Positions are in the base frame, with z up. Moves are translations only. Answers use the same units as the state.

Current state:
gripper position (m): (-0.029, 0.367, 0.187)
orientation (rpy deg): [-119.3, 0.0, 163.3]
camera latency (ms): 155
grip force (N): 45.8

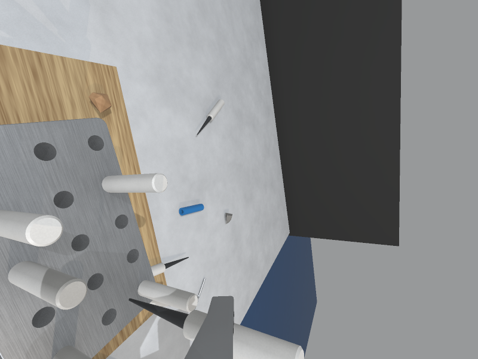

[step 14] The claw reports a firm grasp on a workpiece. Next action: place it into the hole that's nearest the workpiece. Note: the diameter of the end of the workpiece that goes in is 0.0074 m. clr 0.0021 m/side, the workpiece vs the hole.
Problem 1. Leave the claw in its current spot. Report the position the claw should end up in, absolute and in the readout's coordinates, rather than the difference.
(-0.029, 0.367, 0.187)
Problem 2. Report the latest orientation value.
[-119.3, 0.0, 163.3]
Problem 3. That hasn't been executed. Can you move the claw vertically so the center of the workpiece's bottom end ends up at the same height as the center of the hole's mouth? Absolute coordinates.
(-0.029, 0.367, 0.144)
